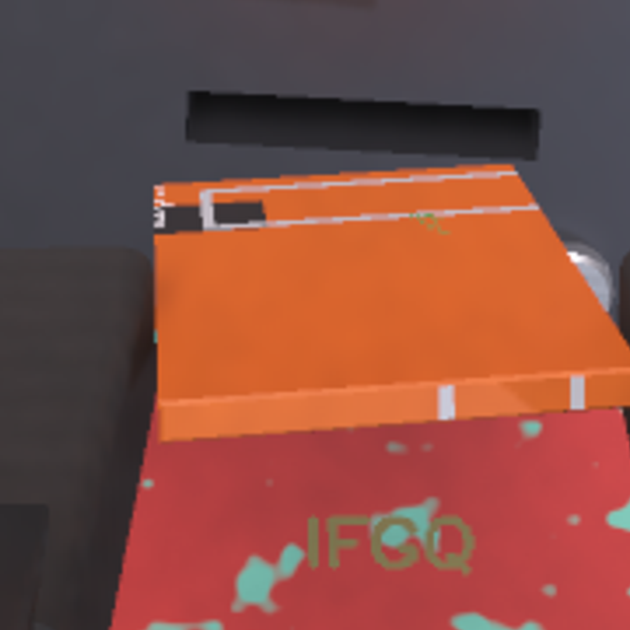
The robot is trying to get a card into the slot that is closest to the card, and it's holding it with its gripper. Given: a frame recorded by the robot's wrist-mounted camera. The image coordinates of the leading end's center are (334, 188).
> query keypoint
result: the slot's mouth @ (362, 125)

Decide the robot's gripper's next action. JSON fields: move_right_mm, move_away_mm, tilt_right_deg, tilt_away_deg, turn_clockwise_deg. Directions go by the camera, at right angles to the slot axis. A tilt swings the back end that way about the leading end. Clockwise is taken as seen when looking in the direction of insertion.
{"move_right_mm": 1.9, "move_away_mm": 1.5, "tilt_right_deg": -7, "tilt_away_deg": 10, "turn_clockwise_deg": 4}
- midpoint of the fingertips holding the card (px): (386, 322)
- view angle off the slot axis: 26.9°
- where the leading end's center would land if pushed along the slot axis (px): (338, 106)
